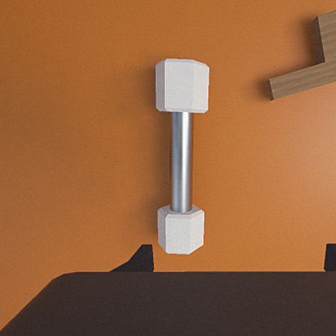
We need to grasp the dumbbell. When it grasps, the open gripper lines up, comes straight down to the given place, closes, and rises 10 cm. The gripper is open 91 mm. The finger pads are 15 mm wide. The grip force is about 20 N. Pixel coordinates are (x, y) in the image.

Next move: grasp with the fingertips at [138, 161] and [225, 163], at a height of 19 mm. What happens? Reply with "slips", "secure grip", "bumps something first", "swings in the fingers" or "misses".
secure grip
